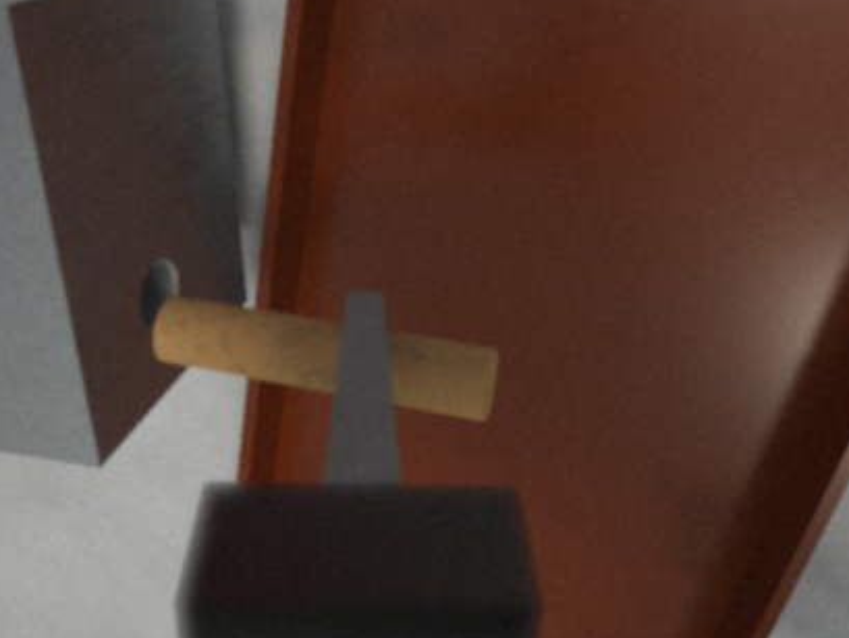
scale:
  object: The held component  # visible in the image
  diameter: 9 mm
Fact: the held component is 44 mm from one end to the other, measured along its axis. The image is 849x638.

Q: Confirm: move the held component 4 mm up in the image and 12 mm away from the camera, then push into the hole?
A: No. Tilt the held component's tail end 3° up in the image, pivoting on its leading end. Then make that move, and slide it straight in.
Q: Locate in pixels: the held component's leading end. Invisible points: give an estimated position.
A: x=170, y=328
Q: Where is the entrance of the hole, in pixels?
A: x=160, y=296
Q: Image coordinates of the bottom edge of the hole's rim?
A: x=155, y=329
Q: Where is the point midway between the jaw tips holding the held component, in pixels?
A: x=364, y=353
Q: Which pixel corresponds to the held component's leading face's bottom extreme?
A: x=164, y=361
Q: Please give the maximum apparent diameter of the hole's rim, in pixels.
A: 68 px
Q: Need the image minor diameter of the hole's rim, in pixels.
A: 33 px
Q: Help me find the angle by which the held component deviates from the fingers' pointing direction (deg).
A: 72°
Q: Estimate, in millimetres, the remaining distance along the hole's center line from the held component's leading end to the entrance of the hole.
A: 9 mm
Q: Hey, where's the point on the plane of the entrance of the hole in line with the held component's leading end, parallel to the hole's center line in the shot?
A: x=114, y=321
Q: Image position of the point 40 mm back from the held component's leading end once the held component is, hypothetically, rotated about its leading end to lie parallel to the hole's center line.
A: x=462, y=364
